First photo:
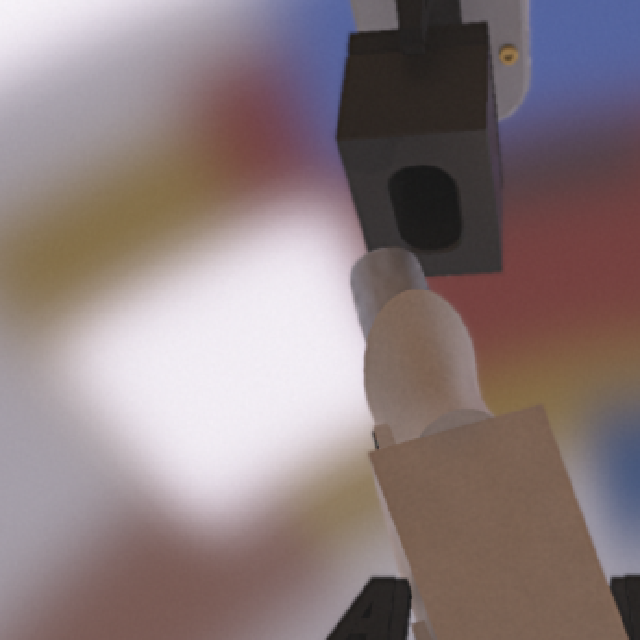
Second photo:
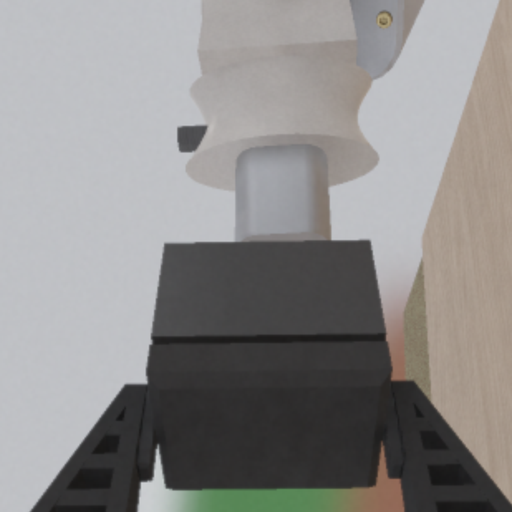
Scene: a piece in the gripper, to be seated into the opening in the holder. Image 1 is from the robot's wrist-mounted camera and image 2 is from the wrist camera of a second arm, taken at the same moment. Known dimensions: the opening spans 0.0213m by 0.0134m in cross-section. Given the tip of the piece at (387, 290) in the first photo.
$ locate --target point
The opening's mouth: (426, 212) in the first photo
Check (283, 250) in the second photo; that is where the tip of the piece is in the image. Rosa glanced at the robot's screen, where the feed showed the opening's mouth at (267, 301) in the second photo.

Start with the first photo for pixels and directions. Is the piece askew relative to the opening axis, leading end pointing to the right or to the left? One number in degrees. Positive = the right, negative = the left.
-18
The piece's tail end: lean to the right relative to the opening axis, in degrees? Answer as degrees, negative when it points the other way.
18
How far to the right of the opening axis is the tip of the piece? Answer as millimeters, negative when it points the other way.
-6.5
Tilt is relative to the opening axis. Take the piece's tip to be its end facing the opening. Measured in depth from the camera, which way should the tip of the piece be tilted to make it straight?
Toward the camera
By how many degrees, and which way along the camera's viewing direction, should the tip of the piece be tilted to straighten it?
4° toward the camera
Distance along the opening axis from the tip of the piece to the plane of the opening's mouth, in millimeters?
24.1 mm
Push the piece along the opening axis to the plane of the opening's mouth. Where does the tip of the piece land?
(394, 200)
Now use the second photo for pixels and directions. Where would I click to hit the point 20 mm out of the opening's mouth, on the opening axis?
(267, 239)
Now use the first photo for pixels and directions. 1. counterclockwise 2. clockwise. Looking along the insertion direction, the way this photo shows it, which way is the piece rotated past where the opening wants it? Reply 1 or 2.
2
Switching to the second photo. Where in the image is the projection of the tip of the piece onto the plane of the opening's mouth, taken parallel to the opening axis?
(286, 324)
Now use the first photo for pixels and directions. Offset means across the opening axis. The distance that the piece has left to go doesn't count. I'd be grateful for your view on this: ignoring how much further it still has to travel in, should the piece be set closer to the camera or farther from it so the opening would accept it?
farther
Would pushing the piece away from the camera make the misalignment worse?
No
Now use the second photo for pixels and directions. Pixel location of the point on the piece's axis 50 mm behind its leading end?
(279, 83)
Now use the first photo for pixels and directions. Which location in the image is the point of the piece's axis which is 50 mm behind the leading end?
(466, 505)
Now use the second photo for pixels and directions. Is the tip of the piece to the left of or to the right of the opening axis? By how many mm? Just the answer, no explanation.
Right, 3.4 mm
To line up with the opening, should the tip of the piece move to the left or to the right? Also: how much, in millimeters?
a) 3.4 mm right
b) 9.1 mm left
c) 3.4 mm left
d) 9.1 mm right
c
